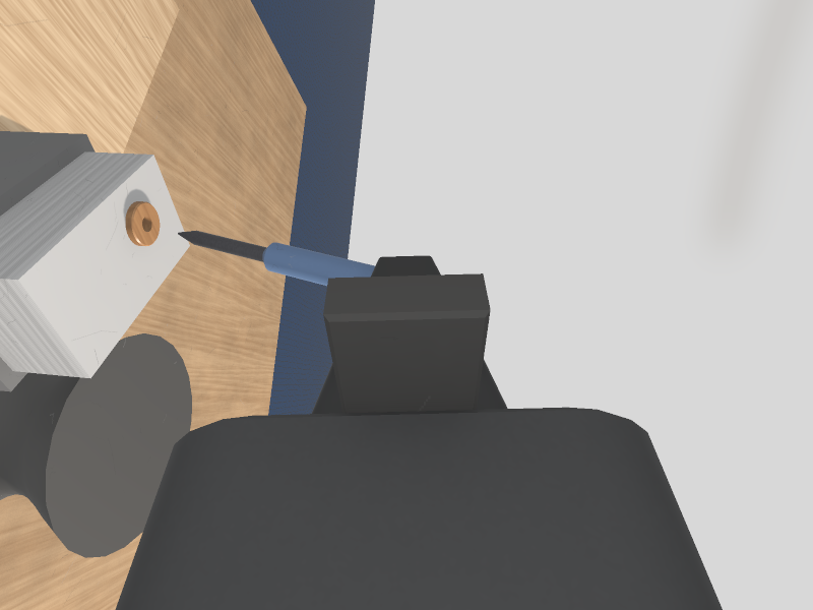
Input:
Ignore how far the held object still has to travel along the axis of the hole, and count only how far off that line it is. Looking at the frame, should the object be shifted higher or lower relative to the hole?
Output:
Higher
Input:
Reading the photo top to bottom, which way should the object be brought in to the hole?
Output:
Toward the top
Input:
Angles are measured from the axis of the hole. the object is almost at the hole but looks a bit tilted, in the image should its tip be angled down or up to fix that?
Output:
its tip should be angled down.
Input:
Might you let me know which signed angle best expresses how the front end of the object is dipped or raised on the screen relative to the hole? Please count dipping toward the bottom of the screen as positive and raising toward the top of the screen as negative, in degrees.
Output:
-9°
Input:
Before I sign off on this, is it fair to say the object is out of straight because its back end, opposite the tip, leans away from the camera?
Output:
No
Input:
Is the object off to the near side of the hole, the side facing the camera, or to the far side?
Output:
near
